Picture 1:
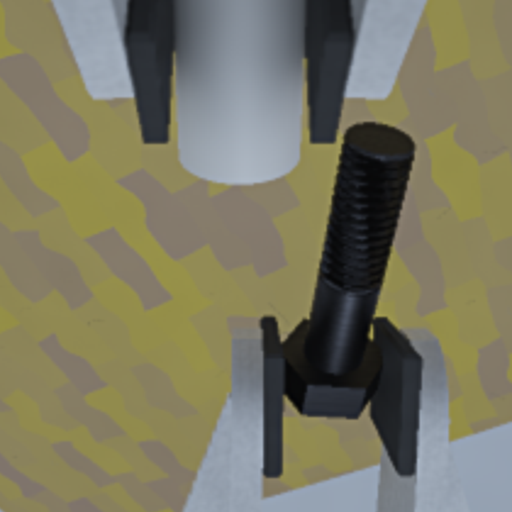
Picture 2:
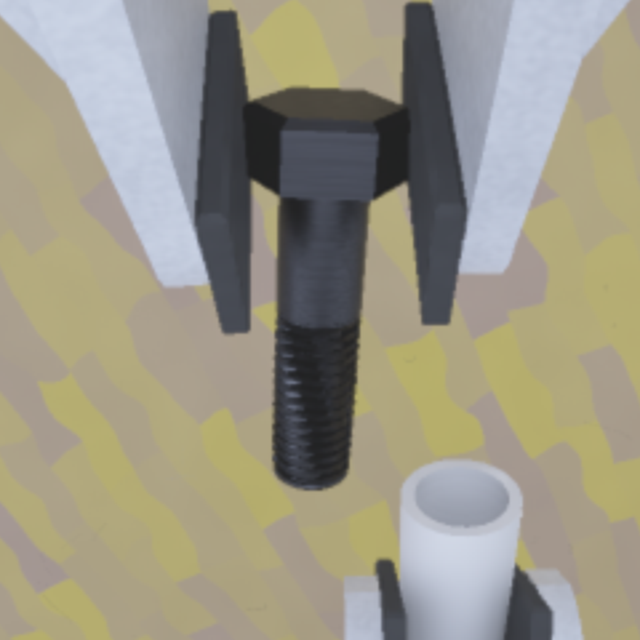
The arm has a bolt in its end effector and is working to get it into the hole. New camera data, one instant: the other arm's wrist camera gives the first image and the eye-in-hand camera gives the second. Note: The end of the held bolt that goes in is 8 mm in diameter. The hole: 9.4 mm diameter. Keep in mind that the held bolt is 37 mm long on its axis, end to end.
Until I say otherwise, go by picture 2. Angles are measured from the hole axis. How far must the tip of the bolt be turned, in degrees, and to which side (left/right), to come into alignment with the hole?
5 degrees, right
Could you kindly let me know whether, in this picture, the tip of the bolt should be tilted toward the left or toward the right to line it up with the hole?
The tip should be tilted toward the right.
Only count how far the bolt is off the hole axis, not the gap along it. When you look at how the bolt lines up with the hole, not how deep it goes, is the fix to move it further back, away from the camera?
No
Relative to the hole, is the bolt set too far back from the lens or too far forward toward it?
Too far back from the lens, 4 mm.
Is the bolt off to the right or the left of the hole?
It's off to the left.
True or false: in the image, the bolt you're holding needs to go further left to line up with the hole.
False
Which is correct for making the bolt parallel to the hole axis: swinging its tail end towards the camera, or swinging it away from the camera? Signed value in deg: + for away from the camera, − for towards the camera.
-1
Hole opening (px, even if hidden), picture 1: [239, 153]
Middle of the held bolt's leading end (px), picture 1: [380, 138]
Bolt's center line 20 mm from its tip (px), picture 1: [348, 286]
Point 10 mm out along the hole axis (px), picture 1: [239, 235]
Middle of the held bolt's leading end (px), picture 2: [310, 468]
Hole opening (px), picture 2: [461, 496]
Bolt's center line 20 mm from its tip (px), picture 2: [319, 289]
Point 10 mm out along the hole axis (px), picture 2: [467, 410]
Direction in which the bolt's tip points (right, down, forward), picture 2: [-0.04, 0.75, 0.66]
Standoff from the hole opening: 0 mm
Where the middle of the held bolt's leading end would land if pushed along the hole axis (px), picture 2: [310, 472]
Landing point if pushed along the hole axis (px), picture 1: [381, 134]
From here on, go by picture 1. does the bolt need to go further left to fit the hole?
yes
